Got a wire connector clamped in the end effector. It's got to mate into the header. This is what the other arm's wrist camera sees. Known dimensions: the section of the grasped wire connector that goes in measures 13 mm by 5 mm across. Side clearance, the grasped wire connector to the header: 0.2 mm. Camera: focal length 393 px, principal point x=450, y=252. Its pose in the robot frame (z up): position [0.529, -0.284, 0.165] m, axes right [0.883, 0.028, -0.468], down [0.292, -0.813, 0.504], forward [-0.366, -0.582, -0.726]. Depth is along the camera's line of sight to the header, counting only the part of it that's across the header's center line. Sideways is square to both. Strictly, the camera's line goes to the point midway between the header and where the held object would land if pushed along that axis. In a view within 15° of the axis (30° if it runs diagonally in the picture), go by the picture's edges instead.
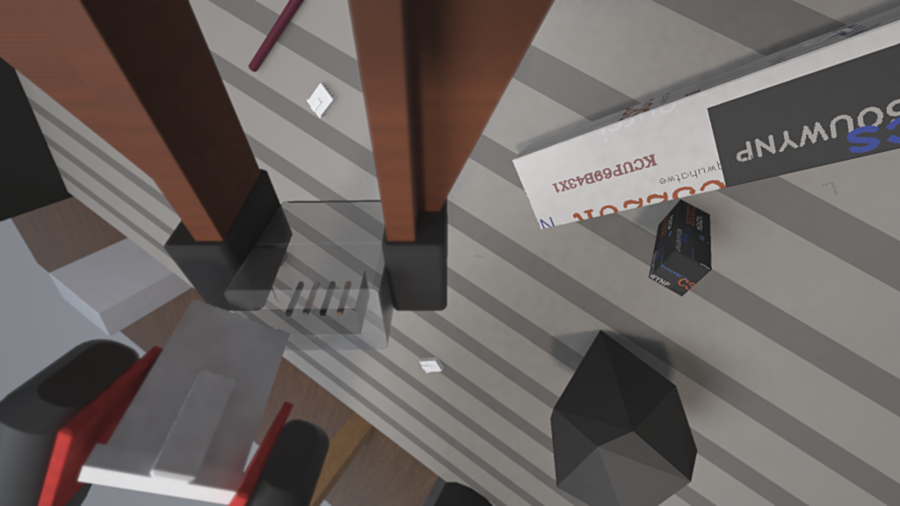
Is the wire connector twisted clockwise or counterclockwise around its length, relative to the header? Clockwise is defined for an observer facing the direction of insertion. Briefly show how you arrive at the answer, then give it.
Across its leading end, its midline runs from x=189, y=306 to x=284, y=340
Matched to the header, that would run from x=193, y=324 to x=285, y=323
So it's rolled about 39° clockwise
Answer: Clockwise
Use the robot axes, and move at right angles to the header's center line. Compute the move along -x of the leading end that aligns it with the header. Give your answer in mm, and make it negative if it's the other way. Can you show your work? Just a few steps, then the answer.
Move right ≈ 8.6 mm, along [0.76, -0.48, -0.43]
Move to the far side ≈ -4.7 mm, along [-0.45, -0.88, 0.19]
x: 8.6 × 0.76 + -4.7 × -0.45 = 8.7 mm
Answer: -8.7
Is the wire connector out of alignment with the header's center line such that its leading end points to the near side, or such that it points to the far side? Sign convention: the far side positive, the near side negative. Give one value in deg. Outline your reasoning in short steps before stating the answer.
If it were straight, the wire connector would be seen about 54° from end-on
It's seen about 59° from end-on
Its rear end leans 59 - 54 = 5° to the far side, so its leading end points to the near side
Answer: -5
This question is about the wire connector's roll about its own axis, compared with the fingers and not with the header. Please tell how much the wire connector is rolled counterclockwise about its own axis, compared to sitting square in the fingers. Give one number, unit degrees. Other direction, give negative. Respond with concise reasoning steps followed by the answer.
Across its leading end, its midline runs from x=189, y=306 to x=284, y=340
Square in the fingers, that would run from x=188, y=310 to x=286, y=337
So it's rolled about 8° clockwise
Answer: -8
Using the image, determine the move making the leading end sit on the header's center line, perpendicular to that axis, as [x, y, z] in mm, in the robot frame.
[8.7, 0.0, -4.6]
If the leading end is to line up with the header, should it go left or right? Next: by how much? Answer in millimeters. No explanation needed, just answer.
8.6 mm right
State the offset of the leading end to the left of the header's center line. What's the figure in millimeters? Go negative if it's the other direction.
+8.6
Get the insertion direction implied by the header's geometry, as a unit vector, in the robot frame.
[-0.47, 0.05, -0.88]
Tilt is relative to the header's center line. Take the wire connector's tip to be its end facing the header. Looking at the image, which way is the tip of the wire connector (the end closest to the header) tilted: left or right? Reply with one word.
left
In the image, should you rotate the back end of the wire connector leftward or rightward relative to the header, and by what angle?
Leftward, 3°
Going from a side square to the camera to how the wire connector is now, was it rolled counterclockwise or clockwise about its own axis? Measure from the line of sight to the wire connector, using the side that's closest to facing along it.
Clockwise
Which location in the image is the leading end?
x=239, y=324
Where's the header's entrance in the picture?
x=310, y=322
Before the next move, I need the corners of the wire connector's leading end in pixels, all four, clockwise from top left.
x=194, y=297, x=290, y=332, x=277, y=347, x=184, y=315
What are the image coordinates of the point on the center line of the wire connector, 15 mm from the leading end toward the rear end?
x=188, y=433
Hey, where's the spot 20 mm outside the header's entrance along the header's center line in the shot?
x=256, y=470
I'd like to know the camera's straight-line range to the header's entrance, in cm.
6.0 cm
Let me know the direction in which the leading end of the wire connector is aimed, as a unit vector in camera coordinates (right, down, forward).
[0.00, -0.70, 0.72]
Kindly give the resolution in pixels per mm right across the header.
7.2
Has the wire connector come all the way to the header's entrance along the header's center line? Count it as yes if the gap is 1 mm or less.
Yes
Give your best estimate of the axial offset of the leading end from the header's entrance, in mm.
0.7
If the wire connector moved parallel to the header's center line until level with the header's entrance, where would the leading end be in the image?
x=241, y=320
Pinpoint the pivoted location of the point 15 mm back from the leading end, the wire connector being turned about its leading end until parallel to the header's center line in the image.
x=181, y=427
